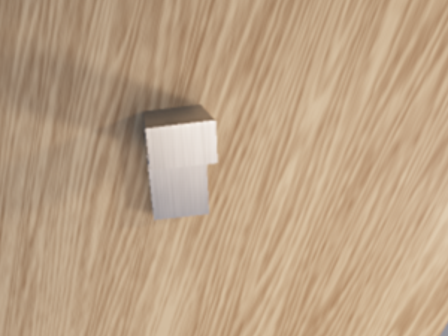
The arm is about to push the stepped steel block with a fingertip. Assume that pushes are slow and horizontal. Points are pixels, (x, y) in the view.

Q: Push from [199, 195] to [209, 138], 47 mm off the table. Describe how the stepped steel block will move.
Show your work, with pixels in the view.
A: In the view, it goes mostly up.
The center of mass is at [177, 150]. Projected to the push's height, it's at [181, 160].
The push's line passes right of the center of mass.
Pushing up, right of the center of mass, turns it counterclockwise.
Answer: It slides, and turns counterclockwise by about 25° (seen from above).
